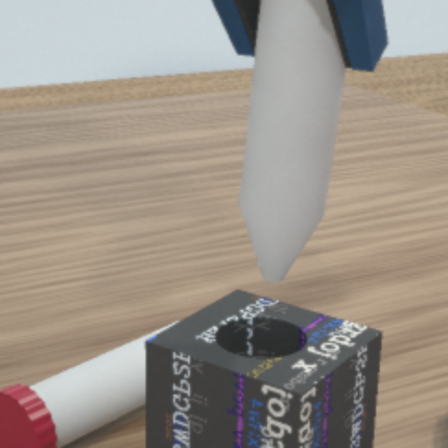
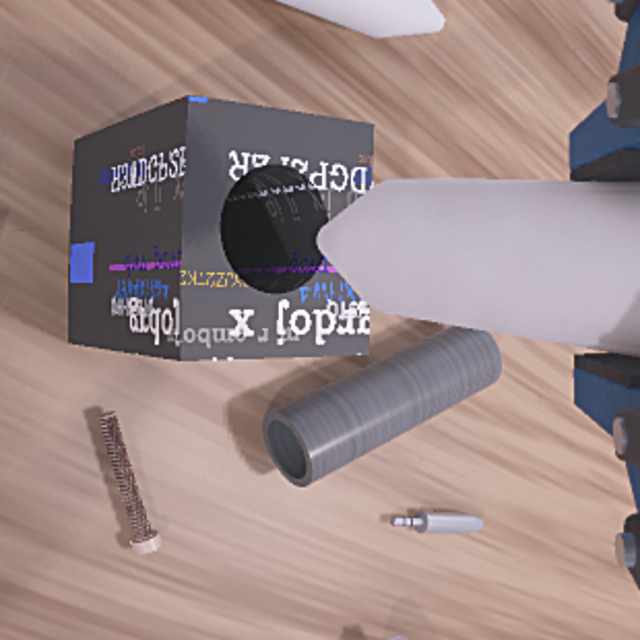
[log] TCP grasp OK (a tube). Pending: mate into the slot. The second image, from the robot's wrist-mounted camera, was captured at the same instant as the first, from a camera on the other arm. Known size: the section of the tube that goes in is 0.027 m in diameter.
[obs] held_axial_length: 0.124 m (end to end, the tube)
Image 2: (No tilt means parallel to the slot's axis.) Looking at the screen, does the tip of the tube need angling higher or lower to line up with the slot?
Lower

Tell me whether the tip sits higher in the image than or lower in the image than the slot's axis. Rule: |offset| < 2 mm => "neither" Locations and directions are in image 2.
lower
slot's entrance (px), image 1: [261, 337]
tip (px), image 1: [272, 277]
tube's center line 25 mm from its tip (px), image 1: [282, 204]
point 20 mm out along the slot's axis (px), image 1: [263, 280]
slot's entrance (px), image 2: [276, 228]
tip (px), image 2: [329, 239]
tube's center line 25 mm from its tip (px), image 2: [401, 246]
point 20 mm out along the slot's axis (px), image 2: [323, 224]
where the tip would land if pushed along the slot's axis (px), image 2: [277, 243]
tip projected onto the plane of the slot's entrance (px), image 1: [270, 339]

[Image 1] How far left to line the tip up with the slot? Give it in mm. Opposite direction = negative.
3

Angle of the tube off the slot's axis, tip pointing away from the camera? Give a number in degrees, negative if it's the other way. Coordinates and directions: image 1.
2

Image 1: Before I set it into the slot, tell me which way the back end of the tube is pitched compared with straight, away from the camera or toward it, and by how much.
Toward the camera by 2°
